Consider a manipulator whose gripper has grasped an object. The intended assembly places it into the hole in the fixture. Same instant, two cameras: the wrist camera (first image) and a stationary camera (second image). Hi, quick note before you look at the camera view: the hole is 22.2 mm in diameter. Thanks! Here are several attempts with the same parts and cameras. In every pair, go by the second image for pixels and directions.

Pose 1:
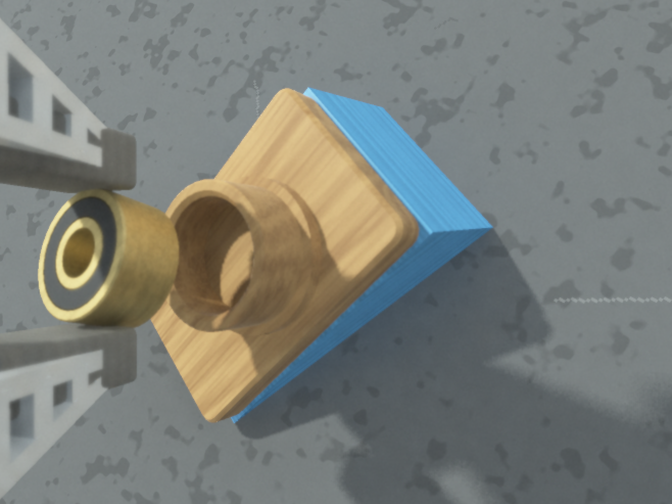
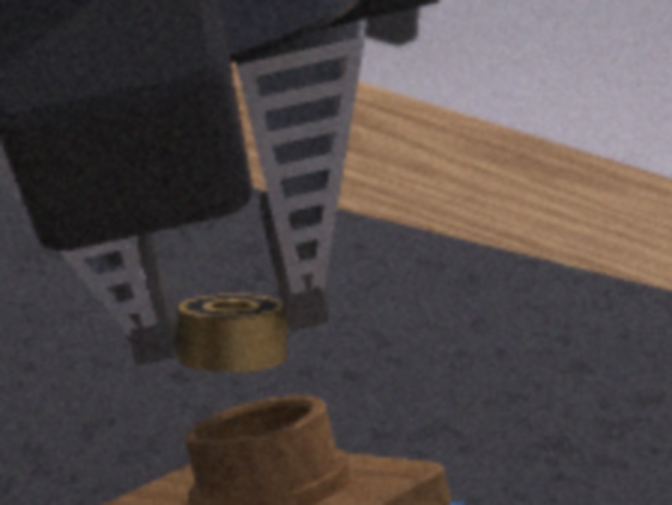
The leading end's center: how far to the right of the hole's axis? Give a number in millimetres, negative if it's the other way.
-1.5
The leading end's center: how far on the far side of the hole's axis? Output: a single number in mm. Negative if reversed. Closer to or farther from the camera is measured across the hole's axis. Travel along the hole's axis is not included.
5.0
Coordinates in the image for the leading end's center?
(232, 358)
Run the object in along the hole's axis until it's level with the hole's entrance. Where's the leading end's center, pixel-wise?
(245, 414)

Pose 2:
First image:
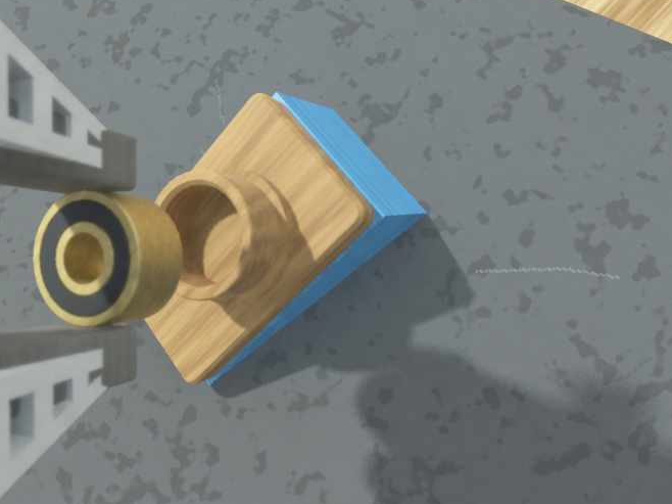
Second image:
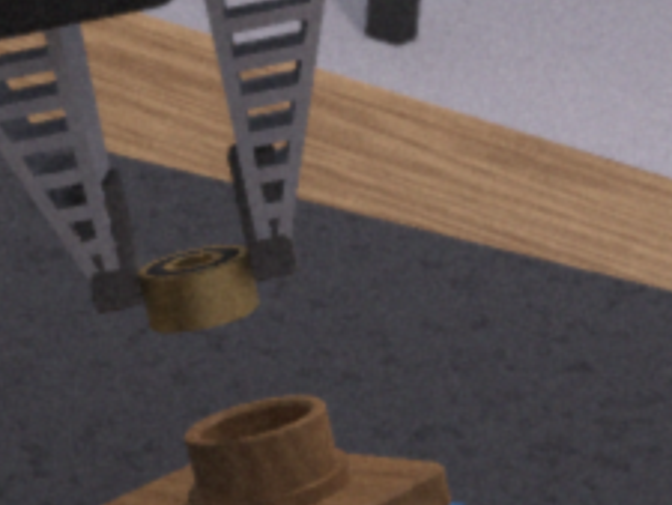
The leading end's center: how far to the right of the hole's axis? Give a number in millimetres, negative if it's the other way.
-4.7
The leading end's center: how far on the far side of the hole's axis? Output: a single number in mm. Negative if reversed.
-3.7
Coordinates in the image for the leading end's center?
(204, 313)
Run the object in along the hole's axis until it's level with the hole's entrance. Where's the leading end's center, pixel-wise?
(231, 429)

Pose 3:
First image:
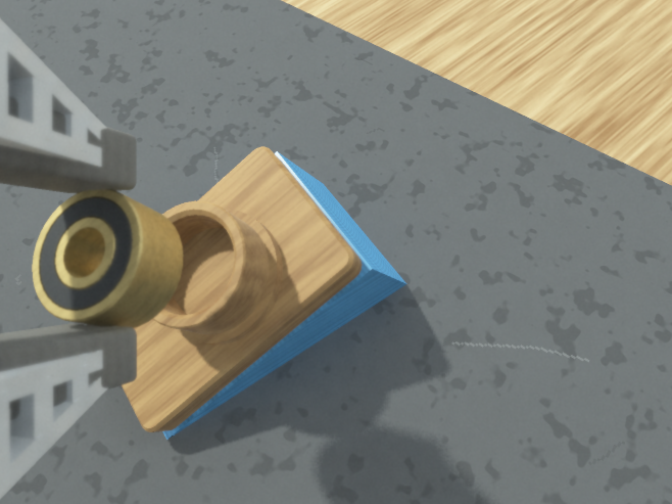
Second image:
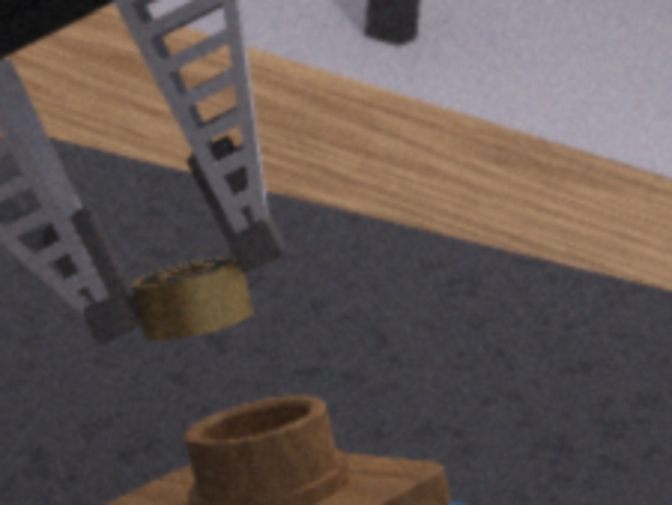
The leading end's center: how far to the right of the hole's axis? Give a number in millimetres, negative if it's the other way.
-6.2
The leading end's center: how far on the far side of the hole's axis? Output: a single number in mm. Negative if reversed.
-3.3
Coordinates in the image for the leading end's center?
(199, 324)
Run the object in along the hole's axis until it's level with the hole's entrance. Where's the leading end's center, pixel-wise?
(224, 431)
